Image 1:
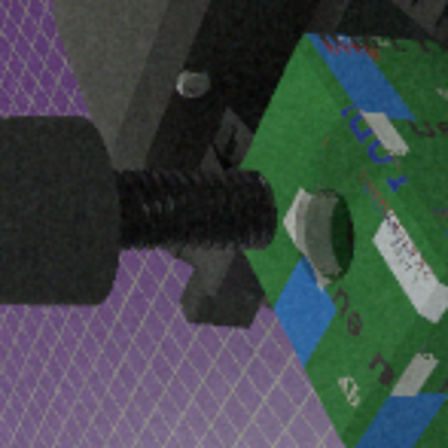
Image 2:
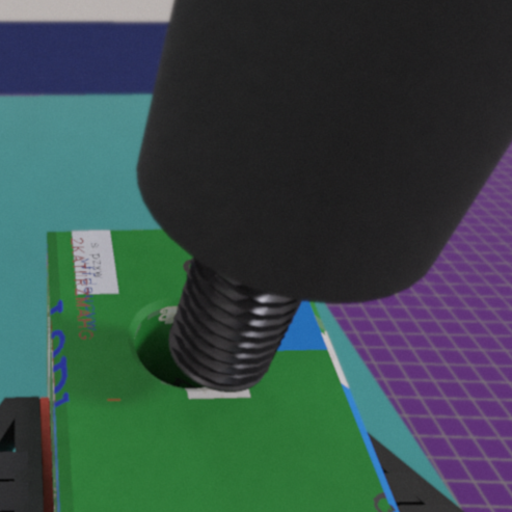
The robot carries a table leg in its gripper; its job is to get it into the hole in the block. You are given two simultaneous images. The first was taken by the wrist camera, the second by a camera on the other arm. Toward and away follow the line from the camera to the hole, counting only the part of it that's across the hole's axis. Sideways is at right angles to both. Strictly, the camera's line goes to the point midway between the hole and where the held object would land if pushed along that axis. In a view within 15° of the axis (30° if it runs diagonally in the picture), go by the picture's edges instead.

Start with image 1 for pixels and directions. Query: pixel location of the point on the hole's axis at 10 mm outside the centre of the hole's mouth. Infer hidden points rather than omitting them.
(240, 227)

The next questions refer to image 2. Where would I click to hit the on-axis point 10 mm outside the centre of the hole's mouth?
(198, 282)

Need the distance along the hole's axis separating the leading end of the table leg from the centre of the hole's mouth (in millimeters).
5.3

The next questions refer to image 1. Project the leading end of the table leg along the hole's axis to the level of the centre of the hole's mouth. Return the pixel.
(301, 212)

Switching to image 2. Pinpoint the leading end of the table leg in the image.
(217, 350)

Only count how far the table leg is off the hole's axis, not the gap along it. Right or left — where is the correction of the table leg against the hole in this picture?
Left

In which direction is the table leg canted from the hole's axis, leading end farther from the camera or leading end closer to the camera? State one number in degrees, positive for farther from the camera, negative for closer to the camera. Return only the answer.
-3

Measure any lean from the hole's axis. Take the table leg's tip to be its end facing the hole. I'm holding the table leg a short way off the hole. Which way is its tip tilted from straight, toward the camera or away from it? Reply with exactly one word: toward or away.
toward

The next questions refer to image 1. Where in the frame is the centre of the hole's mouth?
(323, 233)

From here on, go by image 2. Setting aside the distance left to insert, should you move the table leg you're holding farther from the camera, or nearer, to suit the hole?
Farther

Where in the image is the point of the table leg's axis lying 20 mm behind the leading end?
(278, 200)

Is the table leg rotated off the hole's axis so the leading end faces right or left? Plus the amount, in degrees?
3 degrees left

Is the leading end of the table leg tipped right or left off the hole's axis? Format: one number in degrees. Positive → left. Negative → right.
3

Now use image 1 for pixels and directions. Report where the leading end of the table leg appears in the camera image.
(258, 209)

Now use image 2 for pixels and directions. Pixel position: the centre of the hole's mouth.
(184, 341)

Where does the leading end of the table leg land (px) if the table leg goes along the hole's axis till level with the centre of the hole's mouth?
(208, 380)

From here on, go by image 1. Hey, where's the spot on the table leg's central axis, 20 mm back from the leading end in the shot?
(93, 209)

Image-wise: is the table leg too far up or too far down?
Too far up

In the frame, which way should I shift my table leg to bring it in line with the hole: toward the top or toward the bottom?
bottom
